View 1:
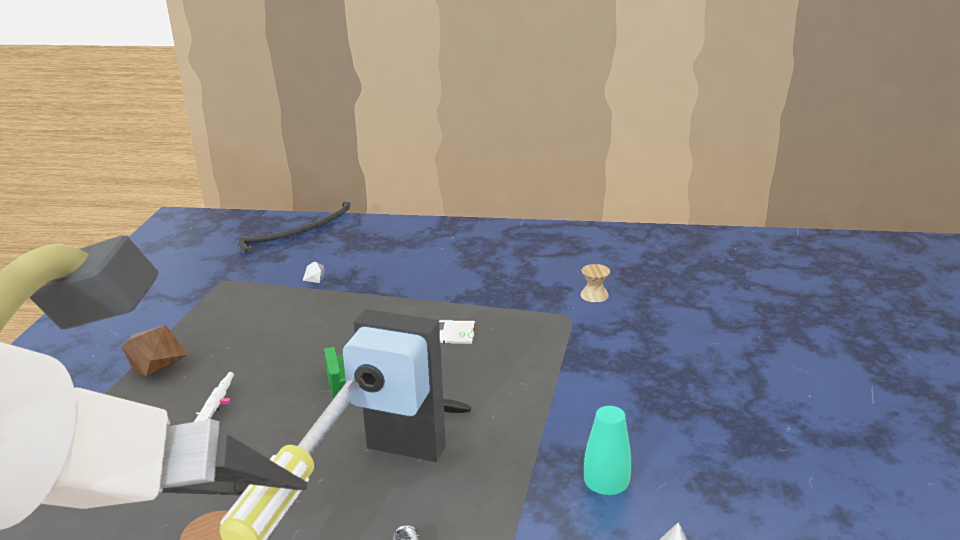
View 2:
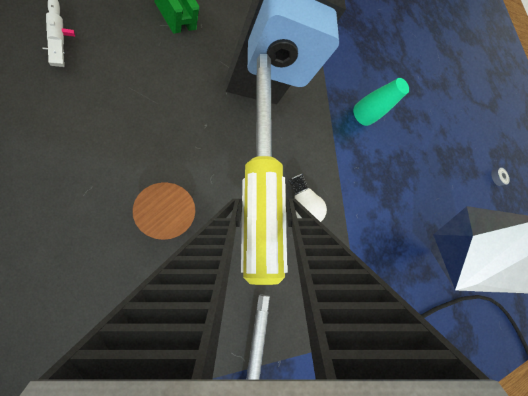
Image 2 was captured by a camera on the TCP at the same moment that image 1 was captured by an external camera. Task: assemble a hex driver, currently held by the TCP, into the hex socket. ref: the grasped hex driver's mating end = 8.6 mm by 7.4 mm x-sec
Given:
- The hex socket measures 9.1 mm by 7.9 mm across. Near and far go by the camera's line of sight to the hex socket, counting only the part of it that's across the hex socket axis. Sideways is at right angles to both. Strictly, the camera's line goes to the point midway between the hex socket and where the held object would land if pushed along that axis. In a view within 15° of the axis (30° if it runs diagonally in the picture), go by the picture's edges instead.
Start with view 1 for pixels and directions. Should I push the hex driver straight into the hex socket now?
Not yet. Turn the hex driver 22° clockwise, as seen from its tail end. Shift the hex driver 5.0 mm to the right and 10.1 mm toward the viewer. Then push it straight in.
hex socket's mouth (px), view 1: [368, 379]
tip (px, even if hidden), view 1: [353, 384]
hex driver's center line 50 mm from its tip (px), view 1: [314, 437]
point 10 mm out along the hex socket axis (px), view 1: [361, 389]
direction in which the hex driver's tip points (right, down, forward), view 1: [0.31, -0.46, 0.84]
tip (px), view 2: [263, 58]
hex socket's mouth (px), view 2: [282, 56]
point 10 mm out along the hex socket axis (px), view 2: [282, 70]
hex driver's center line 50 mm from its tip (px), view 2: [263, 132]
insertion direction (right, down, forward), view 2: [0.00, -0.97, 0.25]
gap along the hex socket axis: 0.2 mm
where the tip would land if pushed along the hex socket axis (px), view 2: [263, 58]
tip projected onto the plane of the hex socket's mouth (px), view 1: [353, 384]
